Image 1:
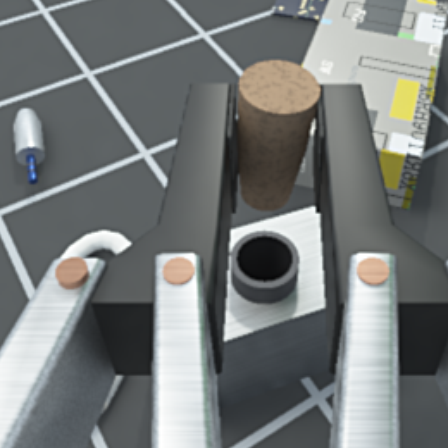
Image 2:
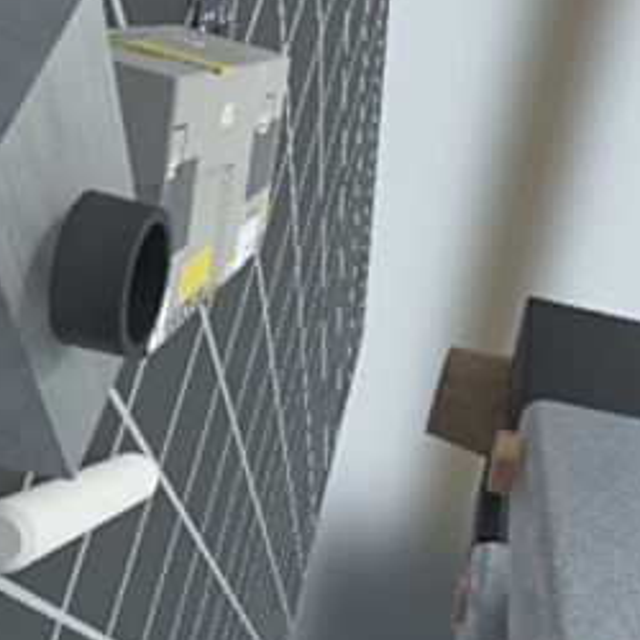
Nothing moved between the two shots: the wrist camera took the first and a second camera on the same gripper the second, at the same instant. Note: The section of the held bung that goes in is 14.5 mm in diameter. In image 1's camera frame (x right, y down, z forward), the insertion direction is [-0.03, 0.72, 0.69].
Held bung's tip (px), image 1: [265, 191]
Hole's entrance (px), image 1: [264, 258]
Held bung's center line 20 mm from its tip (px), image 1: [274, 126]
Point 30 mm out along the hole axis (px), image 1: [267, 182]
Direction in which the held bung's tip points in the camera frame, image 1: [-0.10, 0.71, 0.70]
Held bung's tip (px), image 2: [438, 389]
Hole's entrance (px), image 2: [148, 284]
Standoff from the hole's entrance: 36 mm
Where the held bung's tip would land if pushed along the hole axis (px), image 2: [123, 317]
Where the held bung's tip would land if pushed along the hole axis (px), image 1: [262, 284]
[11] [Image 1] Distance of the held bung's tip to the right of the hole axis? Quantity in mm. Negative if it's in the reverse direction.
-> 0
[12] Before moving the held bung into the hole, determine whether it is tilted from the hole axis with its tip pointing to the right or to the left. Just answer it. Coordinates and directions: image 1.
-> Left
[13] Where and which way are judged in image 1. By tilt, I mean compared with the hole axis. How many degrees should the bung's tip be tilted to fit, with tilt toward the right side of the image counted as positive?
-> 4°
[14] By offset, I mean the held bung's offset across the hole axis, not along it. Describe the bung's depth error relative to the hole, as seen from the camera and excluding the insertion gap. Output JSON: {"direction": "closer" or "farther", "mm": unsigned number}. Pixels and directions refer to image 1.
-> {"direction": "closer", "mm": 8}
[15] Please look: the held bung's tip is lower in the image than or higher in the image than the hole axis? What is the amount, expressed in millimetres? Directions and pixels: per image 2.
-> Lower, 4 mm
